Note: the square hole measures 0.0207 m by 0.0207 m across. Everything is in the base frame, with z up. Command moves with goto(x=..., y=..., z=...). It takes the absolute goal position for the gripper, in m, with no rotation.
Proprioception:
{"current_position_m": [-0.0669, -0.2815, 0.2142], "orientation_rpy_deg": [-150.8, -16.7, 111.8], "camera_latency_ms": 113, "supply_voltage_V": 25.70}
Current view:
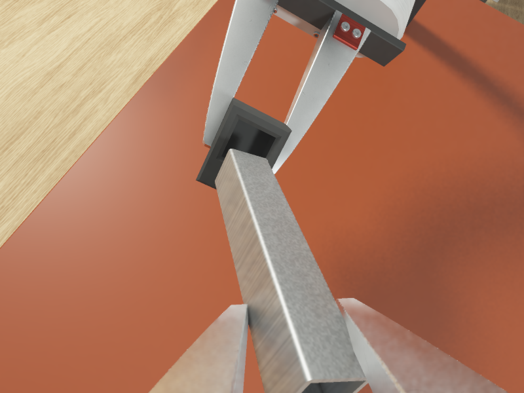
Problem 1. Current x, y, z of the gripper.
[-0.0669, -0.2815, 0.2142]
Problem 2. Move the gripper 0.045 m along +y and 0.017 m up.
goto(x=-0.0669, y=-0.2365, z=0.2312)
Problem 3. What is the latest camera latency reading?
113 ms
